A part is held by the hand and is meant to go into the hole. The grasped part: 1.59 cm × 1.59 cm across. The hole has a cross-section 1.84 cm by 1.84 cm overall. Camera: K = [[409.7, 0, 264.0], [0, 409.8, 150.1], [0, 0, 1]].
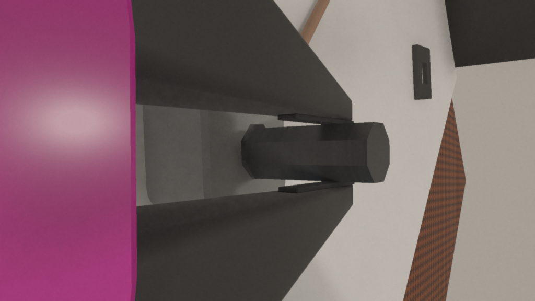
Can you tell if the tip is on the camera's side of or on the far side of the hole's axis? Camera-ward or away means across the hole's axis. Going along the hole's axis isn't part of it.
Camera's side

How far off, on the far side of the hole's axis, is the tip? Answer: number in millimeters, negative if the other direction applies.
-4

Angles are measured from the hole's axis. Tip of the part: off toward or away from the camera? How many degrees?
Away, 2°

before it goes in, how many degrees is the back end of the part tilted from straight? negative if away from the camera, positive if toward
+2°

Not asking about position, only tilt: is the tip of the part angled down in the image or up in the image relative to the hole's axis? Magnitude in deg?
0°

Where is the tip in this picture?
(261, 153)

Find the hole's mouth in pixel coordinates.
(258, 151)

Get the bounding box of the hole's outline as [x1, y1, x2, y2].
[241, 124, 273, 179]

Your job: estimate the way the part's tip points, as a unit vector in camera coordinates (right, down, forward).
[-0.80, 0.01, 0.60]

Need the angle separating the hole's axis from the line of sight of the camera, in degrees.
54°

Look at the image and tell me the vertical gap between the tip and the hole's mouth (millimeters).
4 mm

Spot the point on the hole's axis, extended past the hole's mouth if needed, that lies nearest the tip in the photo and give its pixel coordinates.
(268, 151)

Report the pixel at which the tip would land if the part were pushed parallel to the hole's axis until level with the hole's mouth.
(250, 153)

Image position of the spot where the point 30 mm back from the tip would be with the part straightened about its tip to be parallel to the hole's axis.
(347, 152)
